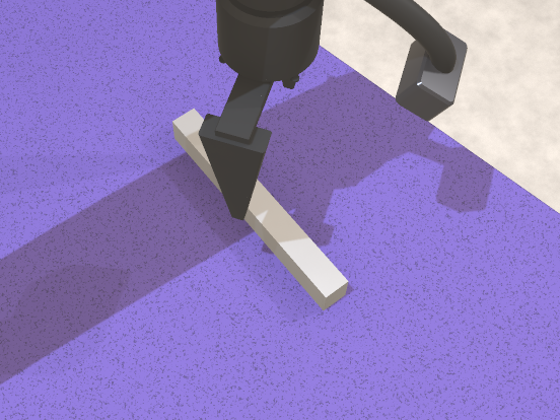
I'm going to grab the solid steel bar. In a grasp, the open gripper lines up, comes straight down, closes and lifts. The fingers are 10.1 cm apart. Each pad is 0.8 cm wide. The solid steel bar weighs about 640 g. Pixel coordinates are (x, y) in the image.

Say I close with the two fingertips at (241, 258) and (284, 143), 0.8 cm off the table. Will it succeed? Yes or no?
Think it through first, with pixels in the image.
Way in: clear.
The fingers overlap it by 1.5 cm from their tips.
They meet a corner or a slope.
That's too steep for friction to hold.
Answer: No
